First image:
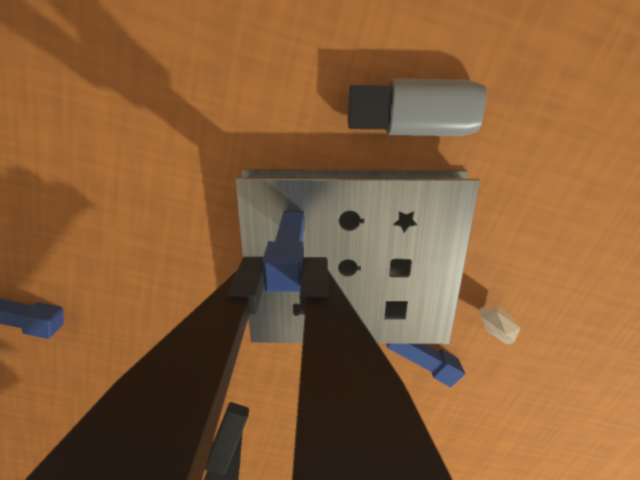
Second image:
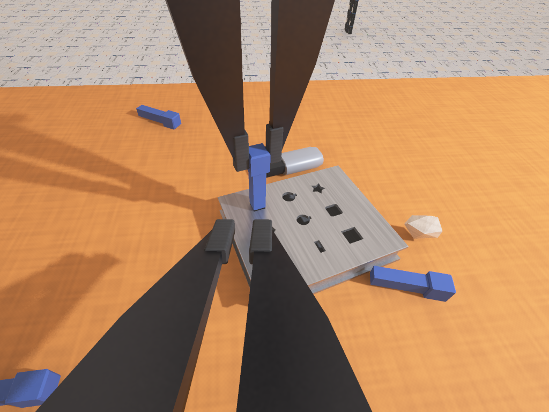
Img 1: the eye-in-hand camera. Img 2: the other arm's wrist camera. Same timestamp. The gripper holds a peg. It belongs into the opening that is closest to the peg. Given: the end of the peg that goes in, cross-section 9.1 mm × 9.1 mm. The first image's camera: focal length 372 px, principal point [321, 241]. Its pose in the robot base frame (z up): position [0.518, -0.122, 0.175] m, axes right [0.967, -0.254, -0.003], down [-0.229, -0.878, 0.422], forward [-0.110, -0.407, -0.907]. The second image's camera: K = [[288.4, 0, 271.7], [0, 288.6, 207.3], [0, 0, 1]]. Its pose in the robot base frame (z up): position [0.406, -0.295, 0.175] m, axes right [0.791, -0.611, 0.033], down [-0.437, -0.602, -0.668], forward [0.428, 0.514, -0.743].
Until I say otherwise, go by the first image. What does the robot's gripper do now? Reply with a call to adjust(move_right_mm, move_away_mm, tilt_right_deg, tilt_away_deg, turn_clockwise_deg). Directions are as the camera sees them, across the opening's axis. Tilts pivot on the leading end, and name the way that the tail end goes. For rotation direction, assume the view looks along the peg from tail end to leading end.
adjust(0.0, 0.1, 0, 0, 0)
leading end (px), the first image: [293, 221]
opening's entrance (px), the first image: [293, 220]
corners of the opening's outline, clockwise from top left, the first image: [283, 210], [304, 210], [304, 230], [283, 230]
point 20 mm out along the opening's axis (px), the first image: [290, 238]
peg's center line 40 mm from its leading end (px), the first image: [285, 264]
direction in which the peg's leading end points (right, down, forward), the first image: [0.01, -0.43, 0.90]
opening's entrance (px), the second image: [257, 205]
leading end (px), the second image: [257, 204]
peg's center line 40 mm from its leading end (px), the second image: [257, 161]
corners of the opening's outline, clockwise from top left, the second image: [249, 202], [261, 199], [265, 208], [253, 211]
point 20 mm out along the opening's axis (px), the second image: [257, 185]
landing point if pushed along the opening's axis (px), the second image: [257, 205]
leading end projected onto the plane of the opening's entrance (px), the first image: [293, 220]
